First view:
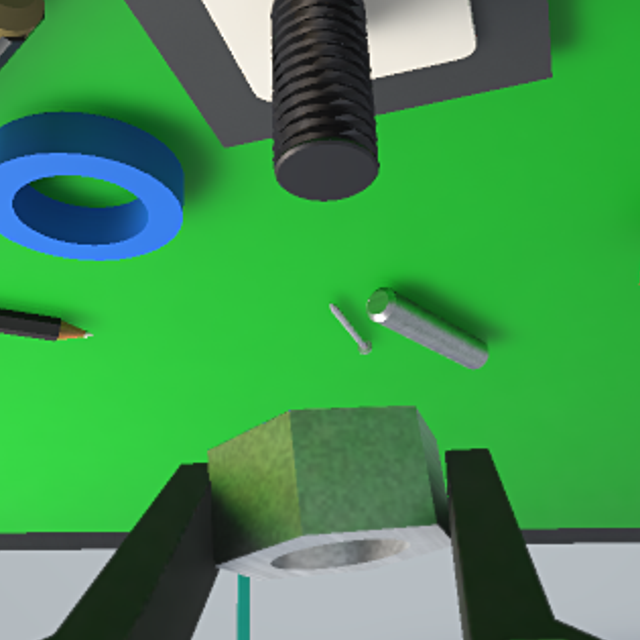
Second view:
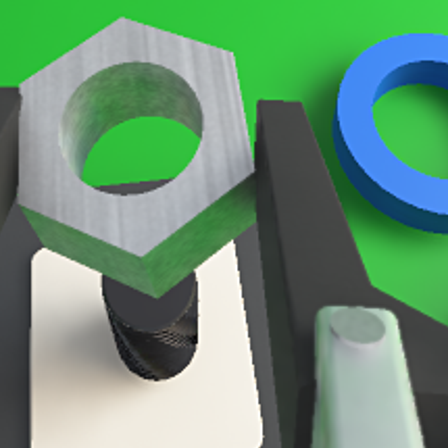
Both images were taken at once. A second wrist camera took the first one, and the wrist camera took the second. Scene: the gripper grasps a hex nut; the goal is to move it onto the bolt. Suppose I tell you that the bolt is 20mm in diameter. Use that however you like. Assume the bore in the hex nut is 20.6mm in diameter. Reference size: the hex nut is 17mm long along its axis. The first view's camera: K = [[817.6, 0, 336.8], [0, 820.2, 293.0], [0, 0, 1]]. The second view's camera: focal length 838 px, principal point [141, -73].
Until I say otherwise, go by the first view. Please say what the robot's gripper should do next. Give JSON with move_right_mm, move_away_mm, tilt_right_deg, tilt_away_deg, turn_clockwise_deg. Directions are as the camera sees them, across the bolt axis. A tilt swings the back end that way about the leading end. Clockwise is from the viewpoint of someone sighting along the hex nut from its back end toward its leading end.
{"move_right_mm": 2.3, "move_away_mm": 0.4, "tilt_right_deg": -5, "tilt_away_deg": 1, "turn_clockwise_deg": 0}
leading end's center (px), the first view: [326, 443]
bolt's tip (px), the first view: [326, 174]
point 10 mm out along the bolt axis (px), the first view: [329, 221]
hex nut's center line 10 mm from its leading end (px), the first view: [334, 507]
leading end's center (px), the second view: [146, 176]
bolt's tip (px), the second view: [148, 279]
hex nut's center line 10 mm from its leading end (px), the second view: [137, 147]
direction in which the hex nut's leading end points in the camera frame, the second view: [0.14, 0.65, 0.75]
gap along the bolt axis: 50.5 mm
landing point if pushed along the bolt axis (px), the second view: [159, 283]
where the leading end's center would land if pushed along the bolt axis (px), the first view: [314, 173]
